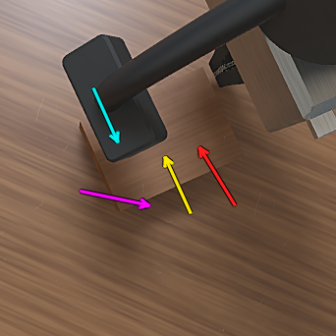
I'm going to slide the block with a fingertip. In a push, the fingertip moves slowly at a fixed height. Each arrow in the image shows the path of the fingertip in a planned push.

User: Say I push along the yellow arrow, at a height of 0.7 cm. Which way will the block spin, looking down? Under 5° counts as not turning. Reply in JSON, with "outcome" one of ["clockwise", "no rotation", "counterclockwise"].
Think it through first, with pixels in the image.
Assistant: The push goes from [190, 212] to [165, 157].
In the image, it goes mostly up.
The center of mass is at [157, 141].
The push's line passes through the center of mass.
Pushing up, through the center of mass, slides it with almost no turn.
Answer: {"outcome": "no rotation"}
